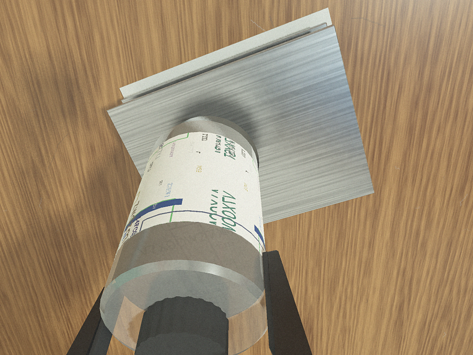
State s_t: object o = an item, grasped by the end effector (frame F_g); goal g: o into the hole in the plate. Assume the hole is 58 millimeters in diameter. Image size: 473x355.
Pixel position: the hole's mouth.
(209, 163)

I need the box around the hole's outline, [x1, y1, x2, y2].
[161, 115, 258, 206]

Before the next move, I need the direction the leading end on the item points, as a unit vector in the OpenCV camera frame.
[0.00, -0.59, 0.81]

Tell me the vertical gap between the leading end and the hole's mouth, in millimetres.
20.7

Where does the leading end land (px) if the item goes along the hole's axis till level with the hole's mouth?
(208, 152)

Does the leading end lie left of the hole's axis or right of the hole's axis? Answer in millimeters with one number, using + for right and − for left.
-2.6

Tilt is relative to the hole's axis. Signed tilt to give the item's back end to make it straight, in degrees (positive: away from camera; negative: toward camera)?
-9°

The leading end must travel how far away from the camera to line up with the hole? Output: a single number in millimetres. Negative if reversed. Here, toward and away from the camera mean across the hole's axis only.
6.7

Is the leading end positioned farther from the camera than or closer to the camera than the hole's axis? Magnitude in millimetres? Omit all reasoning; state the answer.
6.7 mm closer

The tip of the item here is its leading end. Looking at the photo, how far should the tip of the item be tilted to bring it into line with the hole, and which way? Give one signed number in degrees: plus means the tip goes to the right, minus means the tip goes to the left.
6°

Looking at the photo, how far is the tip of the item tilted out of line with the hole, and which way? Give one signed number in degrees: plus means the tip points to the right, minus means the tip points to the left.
-6°
